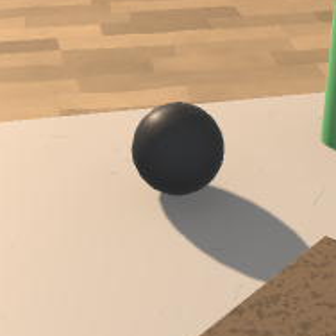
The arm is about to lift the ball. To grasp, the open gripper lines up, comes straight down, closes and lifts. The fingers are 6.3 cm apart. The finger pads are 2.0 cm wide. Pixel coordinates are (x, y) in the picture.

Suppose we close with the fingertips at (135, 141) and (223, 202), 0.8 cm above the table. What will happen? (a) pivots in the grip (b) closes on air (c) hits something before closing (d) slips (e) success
e
